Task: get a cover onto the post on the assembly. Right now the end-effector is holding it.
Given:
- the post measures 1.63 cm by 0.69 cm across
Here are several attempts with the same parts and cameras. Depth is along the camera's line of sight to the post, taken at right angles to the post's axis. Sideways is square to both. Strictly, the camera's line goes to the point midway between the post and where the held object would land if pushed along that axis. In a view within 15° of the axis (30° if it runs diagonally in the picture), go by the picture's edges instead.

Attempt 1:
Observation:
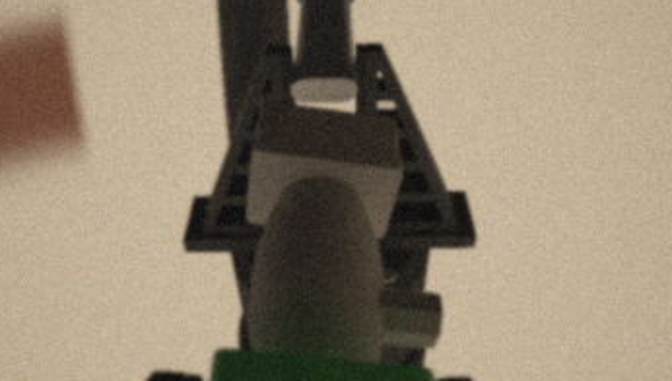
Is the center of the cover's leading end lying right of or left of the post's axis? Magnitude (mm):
0 mm

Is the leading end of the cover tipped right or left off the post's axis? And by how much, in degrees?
right, 1°

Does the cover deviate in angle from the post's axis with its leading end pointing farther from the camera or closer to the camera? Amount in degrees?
0°

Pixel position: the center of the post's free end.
(324, 91)

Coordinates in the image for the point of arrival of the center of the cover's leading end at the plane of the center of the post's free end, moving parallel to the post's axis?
(324, 73)

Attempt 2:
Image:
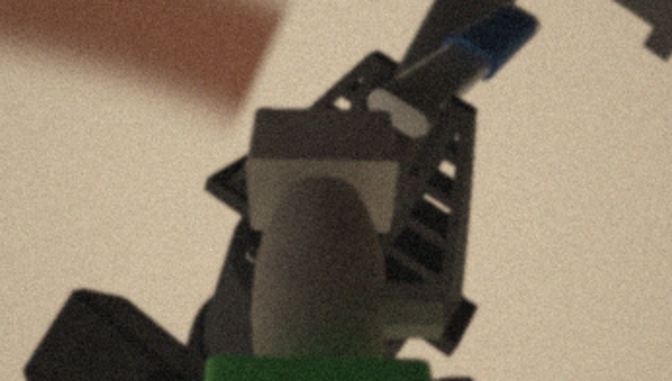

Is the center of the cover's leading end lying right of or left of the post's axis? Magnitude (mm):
left, 5 mm

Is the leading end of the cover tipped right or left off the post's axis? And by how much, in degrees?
left, 28°

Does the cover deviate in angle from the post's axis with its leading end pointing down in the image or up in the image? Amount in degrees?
up, 14°

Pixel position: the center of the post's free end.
(397, 113)

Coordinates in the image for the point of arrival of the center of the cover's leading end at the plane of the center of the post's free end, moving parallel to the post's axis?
(378, 103)

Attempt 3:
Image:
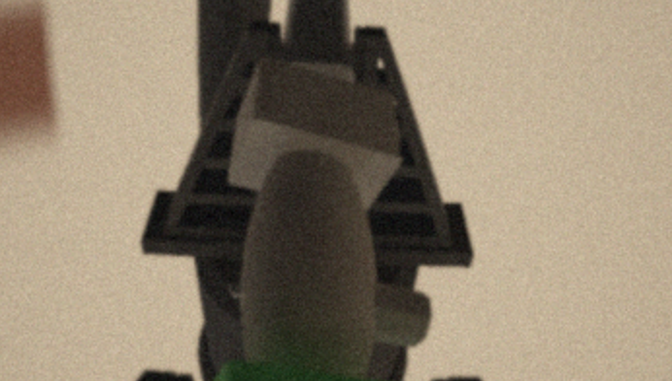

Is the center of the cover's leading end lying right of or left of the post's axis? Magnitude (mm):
0 mm

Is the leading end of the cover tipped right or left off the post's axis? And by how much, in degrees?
0°

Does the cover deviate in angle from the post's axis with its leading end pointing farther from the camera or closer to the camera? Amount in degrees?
closer, 9°

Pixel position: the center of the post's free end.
(315, 77)

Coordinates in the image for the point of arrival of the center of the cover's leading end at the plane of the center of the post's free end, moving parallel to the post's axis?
(315, 77)

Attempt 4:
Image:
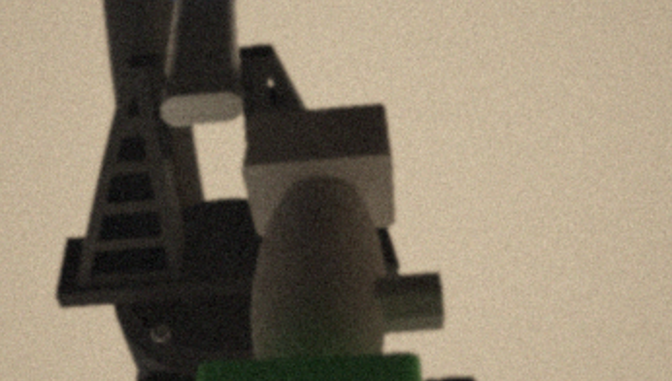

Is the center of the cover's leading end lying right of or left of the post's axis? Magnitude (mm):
right, 23 mm

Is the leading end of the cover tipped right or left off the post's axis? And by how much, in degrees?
right, 9°

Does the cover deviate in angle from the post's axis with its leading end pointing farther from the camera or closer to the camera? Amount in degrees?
farther, 1°

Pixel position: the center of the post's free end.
(201, 109)

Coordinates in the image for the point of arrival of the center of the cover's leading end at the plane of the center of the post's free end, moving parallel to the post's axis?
(320, 136)

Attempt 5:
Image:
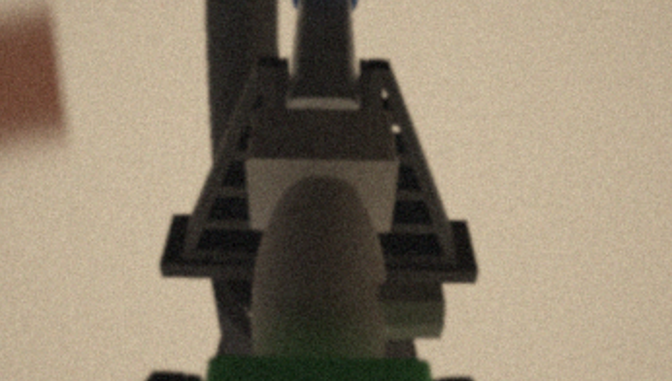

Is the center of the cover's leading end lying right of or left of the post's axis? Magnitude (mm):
0 mm

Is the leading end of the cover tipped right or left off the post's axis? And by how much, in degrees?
0°

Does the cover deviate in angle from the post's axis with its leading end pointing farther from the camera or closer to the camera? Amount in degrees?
0°

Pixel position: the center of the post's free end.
(322, 111)

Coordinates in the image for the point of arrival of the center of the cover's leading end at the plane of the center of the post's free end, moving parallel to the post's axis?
(322, 111)

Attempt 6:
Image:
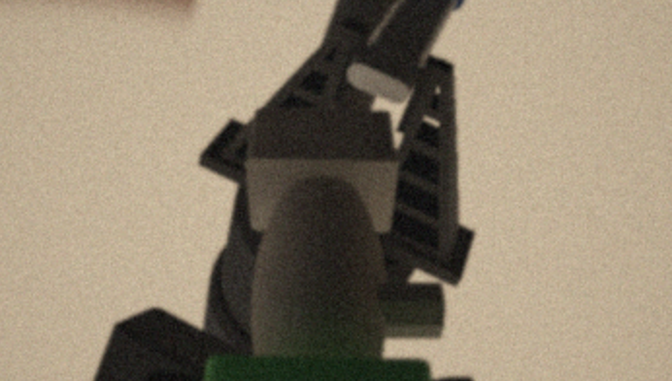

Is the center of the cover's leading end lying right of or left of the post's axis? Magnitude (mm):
left, 3 mm

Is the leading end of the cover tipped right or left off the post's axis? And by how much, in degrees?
left, 19°

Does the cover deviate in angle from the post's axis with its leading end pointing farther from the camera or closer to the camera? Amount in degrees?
farther, 11°

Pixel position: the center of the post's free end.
(377, 84)

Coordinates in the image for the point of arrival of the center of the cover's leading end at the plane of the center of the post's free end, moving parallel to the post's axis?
(370, 68)
